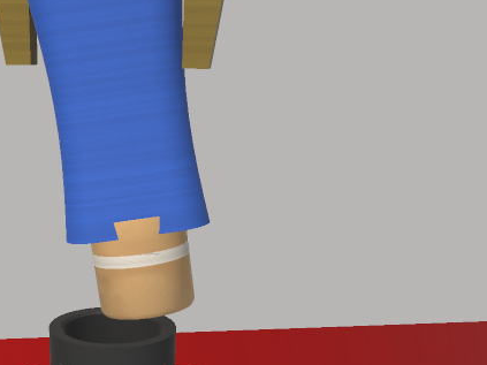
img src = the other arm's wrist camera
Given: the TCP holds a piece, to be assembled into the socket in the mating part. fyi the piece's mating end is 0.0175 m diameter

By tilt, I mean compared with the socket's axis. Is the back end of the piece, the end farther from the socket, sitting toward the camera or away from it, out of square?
Away from it
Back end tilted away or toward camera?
away
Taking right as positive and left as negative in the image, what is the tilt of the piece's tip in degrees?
8°
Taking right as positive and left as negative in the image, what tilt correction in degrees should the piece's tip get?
-8°
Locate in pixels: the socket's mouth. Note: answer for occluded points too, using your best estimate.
(112, 325)
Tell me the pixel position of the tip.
(148, 306)
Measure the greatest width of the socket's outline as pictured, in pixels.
99 px
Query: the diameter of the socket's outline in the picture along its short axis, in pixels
32 px
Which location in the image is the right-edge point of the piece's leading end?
(192, 300)
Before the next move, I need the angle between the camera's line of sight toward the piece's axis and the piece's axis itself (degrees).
76°
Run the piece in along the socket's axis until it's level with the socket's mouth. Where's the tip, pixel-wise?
(148, 328)
